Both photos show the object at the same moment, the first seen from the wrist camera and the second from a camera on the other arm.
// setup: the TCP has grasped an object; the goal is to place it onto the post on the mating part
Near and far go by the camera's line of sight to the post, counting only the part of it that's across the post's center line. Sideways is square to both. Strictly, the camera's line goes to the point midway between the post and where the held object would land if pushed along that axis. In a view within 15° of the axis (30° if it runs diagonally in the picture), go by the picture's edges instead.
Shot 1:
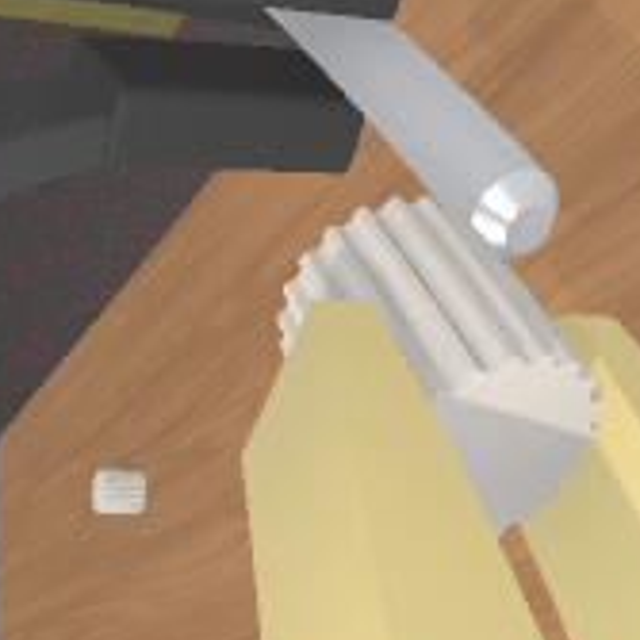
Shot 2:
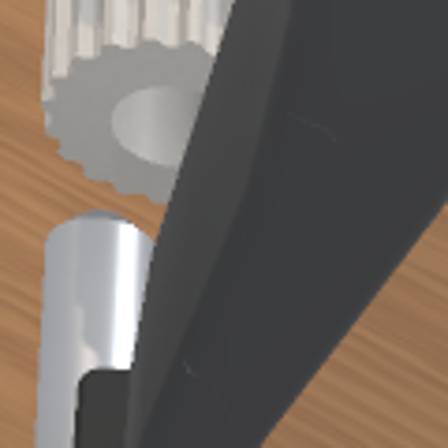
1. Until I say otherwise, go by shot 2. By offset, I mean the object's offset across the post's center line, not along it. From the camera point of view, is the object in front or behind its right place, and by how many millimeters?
In front, 12 mm

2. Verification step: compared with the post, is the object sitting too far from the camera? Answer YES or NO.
NO

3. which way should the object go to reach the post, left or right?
left
